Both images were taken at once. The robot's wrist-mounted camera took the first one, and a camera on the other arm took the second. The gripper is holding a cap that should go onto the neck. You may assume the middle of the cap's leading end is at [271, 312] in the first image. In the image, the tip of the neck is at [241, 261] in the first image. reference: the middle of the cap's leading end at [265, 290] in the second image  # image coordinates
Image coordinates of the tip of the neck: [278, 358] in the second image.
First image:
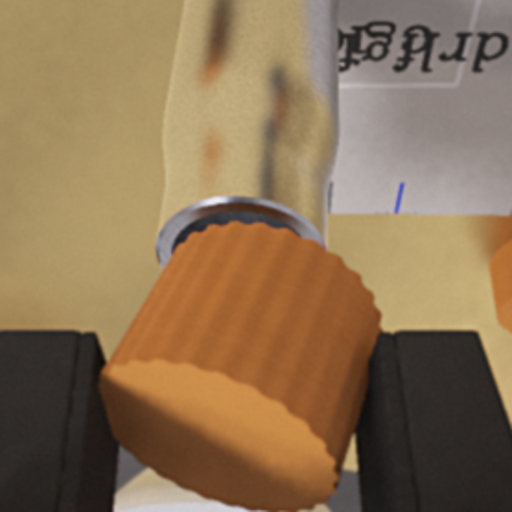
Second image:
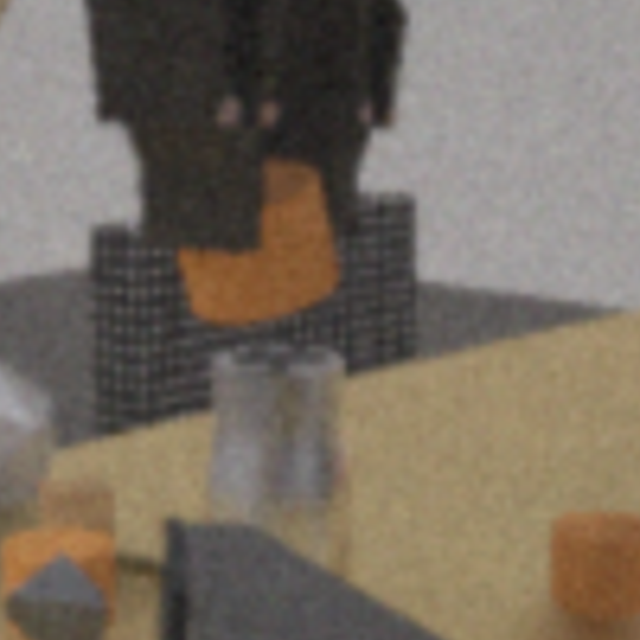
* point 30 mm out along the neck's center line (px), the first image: [226, 442]
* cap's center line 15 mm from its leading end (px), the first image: [232, 399]
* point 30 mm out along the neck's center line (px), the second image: [278, 209]
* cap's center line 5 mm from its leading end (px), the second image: [260, 267]
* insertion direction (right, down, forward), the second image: [0.01, 0.96, 0.29]
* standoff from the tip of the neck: 12.8 mm
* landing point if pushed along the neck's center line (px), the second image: [266, 352]
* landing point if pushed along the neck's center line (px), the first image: [274, 239]

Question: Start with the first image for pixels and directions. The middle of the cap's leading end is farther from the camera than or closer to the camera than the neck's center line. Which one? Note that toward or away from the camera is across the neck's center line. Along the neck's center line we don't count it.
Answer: closer

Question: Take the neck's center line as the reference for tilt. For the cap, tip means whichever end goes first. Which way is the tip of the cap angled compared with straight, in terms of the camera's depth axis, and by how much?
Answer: Away from the camera, 6°

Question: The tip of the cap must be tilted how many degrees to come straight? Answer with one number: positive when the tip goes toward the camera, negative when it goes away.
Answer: +6°

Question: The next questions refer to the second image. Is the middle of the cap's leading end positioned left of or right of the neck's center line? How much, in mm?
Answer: 2.5 mm left

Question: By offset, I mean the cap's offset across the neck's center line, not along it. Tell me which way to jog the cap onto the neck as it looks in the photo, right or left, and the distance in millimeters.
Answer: Right, 2.5 millimeters

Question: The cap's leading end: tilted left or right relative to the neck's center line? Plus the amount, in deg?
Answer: 12 degrees right

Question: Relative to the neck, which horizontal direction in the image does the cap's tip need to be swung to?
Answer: Left
